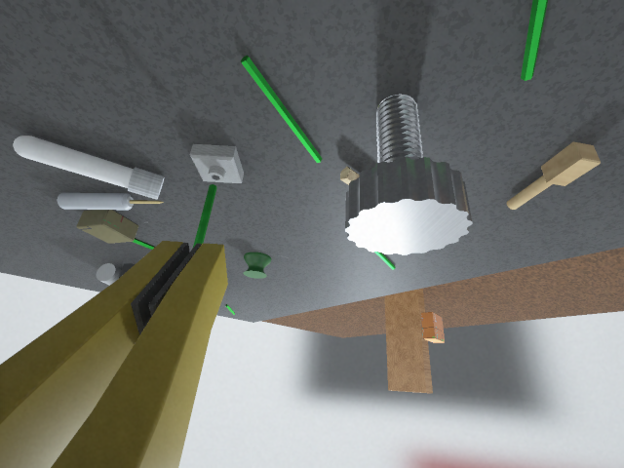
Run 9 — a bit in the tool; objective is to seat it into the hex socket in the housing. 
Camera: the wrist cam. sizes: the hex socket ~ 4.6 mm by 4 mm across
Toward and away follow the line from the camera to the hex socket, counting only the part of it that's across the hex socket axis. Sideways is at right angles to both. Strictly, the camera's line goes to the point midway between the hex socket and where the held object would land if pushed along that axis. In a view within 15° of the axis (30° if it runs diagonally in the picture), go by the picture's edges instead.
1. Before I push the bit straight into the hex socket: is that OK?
Yes. It's lined up and straight, so guide it straight in.
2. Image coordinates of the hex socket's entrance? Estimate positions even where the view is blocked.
(215, 177)
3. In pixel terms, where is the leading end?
(213, 186)
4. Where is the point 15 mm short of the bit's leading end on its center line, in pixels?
(206, 212)
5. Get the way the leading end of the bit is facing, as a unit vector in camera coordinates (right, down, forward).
[0.07, -0.89, 0.44]
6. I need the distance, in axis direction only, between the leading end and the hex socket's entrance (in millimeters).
5.1
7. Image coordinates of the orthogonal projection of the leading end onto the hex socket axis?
(213, 186)
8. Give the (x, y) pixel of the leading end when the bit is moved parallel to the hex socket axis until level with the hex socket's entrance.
(215, 177)
